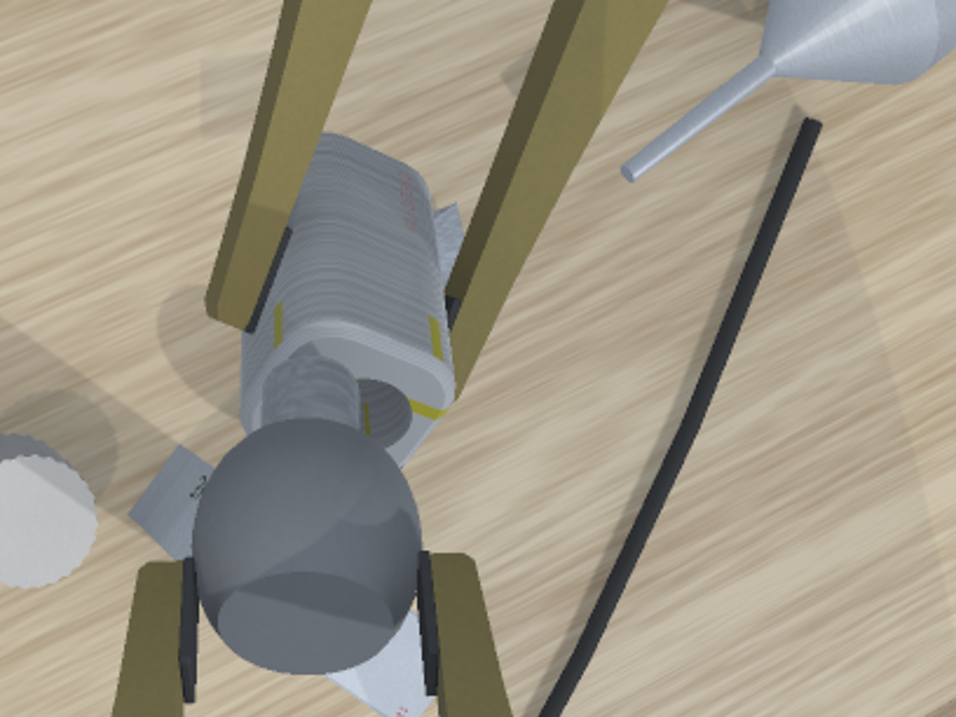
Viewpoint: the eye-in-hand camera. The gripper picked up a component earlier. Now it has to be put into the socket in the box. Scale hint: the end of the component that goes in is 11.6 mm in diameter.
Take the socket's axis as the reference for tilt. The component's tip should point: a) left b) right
a
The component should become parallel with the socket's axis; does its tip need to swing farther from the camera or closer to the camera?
Farther
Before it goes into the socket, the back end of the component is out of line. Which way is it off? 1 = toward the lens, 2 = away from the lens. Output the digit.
2
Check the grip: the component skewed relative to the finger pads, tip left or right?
Right
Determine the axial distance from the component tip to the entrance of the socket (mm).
2.5
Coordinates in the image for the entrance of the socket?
(361, 417)
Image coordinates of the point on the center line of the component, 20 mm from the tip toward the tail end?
(308, 515)
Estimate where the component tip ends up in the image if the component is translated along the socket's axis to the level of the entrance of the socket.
(310, 374)
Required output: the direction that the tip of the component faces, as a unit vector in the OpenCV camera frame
[0.00, -0.77, 0.63]
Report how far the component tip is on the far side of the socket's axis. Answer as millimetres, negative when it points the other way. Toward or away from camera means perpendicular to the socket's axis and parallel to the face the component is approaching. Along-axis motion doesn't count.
-7.4
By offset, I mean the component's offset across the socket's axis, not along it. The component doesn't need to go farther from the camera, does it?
Yes, it does.
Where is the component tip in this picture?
(311, 388)
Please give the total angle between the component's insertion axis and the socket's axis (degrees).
4
